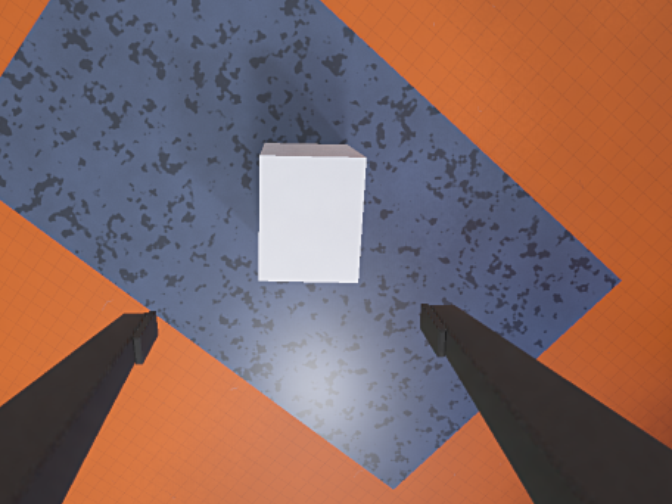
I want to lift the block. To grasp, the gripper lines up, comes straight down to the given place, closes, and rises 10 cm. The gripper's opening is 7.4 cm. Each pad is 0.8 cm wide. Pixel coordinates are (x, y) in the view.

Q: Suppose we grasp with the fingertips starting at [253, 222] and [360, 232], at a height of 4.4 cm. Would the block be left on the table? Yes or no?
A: No
